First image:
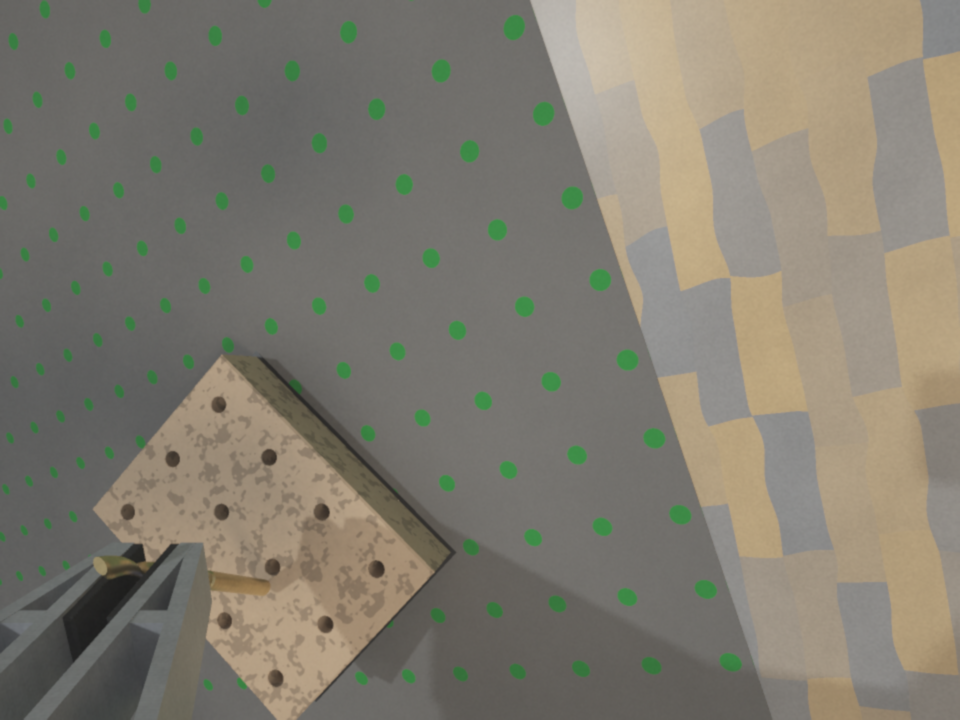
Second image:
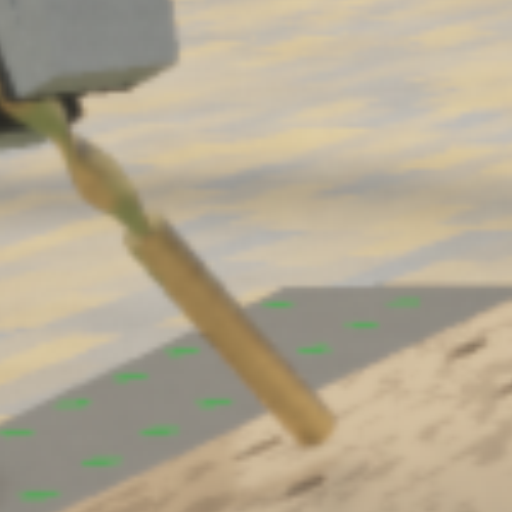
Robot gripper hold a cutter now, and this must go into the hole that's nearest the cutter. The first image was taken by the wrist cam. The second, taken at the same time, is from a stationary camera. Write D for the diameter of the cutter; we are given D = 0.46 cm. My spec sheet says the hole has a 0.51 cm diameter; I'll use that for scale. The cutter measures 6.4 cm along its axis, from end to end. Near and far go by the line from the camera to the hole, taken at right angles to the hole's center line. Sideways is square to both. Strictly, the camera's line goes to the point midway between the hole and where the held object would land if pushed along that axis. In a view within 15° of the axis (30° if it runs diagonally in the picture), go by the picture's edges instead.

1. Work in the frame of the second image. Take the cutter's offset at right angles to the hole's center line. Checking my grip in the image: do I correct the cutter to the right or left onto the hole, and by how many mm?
Left, 3.8 mm

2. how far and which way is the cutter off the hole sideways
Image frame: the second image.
3.8 mm right

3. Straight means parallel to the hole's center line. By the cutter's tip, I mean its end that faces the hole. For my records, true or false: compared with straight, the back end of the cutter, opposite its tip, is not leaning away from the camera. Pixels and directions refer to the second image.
True

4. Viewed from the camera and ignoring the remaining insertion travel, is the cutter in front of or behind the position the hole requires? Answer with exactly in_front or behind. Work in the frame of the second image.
behind

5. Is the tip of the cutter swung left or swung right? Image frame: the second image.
It's swung right.

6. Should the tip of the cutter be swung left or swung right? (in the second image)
It should be swung left.
